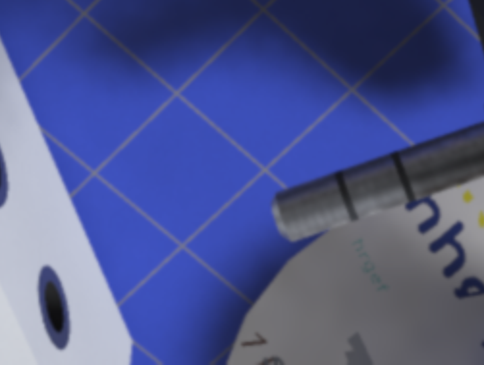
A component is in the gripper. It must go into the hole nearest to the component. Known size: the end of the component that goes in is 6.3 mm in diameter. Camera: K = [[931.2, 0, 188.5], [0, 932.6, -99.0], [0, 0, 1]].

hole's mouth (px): [54, 306]
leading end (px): [277, 218]
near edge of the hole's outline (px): [45, 309]
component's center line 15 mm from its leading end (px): [387, 181]
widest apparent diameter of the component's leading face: 36 px
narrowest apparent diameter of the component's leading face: 4 px
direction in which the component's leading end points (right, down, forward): [-0.93, 0.35, 0.10]
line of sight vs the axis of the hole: 70°
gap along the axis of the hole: 32.1 mm
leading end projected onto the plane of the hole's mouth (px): [45, 288]
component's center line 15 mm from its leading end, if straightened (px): [389, 185]
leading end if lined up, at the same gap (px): [284, 237]

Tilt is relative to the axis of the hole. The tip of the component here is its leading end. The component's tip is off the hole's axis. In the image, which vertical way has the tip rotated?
Down
